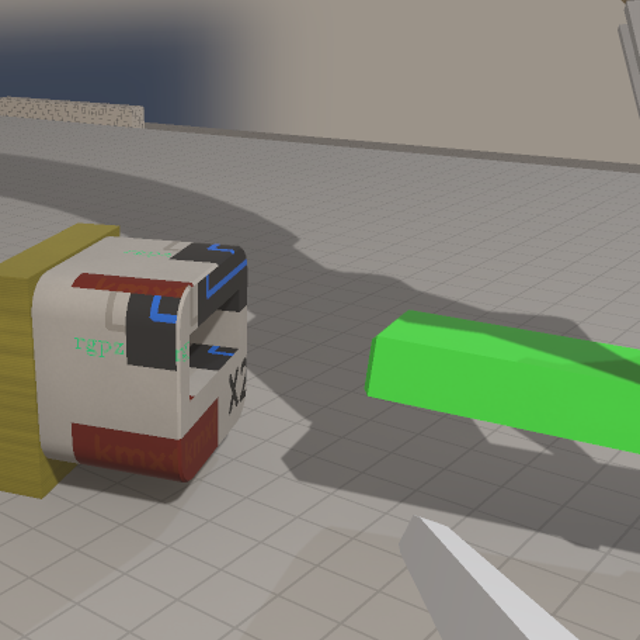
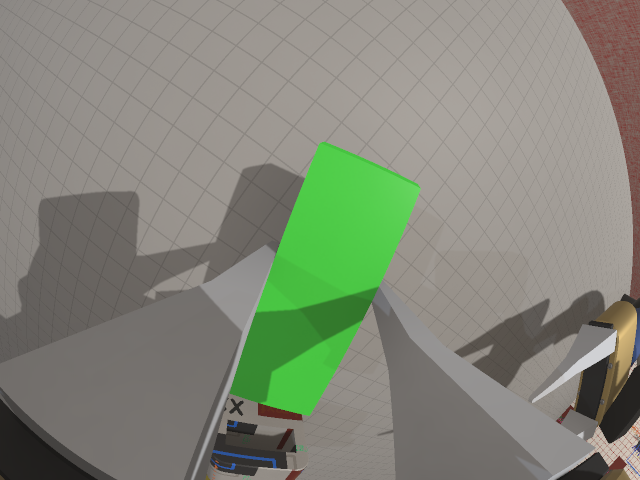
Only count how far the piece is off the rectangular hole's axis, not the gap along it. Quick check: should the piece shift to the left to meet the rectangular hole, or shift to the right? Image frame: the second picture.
It should shift to the right.

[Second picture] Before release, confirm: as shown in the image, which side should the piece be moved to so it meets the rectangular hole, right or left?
Right

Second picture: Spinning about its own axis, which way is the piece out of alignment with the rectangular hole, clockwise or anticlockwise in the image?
It's out clockwise.

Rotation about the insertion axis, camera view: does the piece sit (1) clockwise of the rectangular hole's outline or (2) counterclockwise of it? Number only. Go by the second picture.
1

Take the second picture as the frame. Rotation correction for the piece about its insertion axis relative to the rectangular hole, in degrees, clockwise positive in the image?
-8

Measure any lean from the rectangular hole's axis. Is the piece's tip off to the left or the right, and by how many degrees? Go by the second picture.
The left, 2°

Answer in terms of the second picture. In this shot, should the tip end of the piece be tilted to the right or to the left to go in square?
It should be tilted to the right.

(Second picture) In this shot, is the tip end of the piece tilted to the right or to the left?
It's tilted to the left.

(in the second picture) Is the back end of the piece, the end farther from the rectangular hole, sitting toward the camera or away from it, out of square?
Away from it

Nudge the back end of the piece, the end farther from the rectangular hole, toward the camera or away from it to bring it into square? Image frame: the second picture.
Toward the camera

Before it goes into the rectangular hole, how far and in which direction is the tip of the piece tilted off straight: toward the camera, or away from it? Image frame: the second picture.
5° toward the camera

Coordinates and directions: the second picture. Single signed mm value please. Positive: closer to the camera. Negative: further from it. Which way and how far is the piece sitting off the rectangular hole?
3

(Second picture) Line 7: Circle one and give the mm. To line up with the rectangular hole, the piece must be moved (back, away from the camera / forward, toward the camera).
Back, away from the camera, 3 mm

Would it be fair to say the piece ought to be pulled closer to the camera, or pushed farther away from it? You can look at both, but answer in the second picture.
pushed
